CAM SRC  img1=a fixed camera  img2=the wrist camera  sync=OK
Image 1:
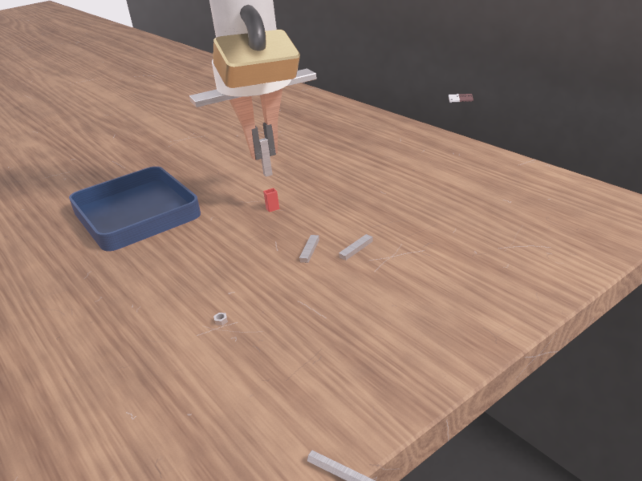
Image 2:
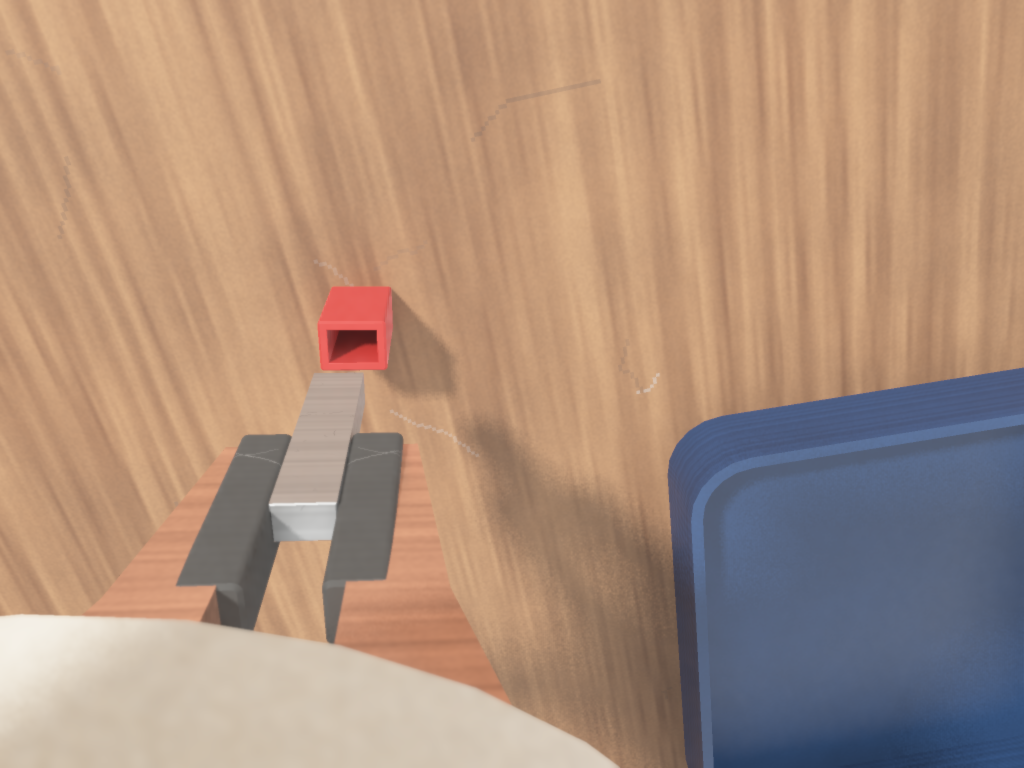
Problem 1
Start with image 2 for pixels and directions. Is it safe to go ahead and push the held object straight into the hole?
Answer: Yes. It's lined up and straight, so guide it straight in.
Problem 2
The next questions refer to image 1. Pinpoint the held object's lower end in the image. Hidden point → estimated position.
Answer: [268, 175]
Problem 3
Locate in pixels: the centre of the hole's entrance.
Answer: [270, 190]
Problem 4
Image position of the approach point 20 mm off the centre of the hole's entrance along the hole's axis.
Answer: [267, 173]
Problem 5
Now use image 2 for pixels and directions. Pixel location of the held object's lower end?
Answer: [340, 387]
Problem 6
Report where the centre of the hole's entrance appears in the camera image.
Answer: [352, 346]
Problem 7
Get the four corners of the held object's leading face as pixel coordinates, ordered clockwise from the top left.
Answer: [314, 372], [363, 372], [365, 402], [316, 402]
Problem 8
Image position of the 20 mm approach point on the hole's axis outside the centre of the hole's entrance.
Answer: [340, 393]
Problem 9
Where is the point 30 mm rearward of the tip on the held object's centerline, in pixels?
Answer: [314, 486]
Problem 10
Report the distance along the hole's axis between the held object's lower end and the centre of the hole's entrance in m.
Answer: 0.018 m
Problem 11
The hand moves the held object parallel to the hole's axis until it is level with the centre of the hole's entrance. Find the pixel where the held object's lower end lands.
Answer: [350, 346]
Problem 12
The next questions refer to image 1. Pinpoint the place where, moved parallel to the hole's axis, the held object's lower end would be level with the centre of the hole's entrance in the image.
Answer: [270, 190]
